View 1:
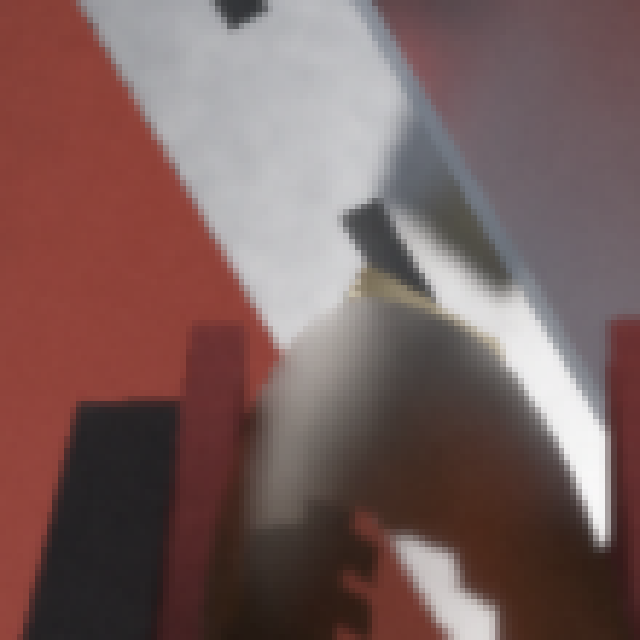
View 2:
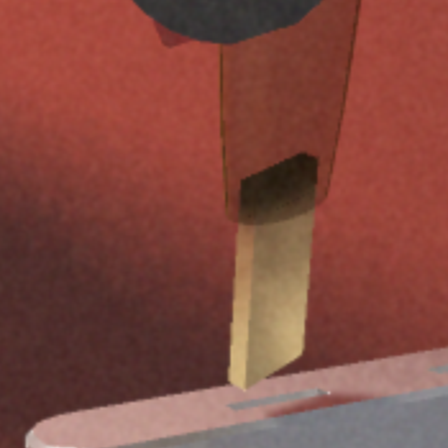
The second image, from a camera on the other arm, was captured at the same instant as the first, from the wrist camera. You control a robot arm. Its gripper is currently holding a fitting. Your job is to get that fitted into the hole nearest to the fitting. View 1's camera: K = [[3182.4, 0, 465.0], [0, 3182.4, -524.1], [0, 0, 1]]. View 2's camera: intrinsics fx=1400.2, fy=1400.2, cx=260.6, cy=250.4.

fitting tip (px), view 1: (425, 316)
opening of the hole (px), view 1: (401, 282)
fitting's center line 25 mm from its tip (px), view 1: (426, 418)
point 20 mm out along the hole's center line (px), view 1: (275, 425)
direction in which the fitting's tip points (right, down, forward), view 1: [-0.01, 0.08, 1.00]
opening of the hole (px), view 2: (277, 399)
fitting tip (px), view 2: (266, 368)
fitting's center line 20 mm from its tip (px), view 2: (280, 169)
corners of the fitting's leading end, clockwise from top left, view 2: (230, 383), (285, 348), (300, 355), (245, 390)
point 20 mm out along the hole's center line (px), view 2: (259, 187)
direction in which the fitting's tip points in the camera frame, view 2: [-0.06, 0.89, 0.46]
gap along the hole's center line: 3.5 mm
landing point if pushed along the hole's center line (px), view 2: (269, 406)
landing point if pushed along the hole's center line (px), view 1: (445, 293)

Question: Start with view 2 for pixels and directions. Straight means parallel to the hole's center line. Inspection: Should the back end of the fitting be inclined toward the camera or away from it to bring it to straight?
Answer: The back end should be inclined 19° away from the camera.

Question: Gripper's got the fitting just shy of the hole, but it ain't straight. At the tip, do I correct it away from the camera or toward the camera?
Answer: Toward

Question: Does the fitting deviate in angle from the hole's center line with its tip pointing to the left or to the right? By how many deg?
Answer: 8° left

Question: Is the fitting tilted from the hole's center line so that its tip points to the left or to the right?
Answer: left

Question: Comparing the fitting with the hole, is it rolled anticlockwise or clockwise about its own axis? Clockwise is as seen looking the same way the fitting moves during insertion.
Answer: anticlockwise

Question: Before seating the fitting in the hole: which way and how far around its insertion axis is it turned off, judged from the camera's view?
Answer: counterclockwise 29°

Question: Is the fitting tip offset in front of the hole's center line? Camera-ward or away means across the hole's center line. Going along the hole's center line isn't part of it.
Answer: yes

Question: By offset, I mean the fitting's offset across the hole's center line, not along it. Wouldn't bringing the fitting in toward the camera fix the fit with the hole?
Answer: No

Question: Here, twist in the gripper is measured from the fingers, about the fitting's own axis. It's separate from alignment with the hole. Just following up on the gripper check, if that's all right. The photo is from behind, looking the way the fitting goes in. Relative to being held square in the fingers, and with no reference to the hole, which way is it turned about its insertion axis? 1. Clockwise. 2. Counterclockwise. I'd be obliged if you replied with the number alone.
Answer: 1

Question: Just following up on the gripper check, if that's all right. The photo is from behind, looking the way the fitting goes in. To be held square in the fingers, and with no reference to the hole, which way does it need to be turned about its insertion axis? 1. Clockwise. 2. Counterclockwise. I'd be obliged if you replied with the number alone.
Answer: 2

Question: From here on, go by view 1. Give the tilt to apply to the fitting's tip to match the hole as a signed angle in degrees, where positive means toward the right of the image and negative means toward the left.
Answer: +17°

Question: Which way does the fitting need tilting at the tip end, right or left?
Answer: Right
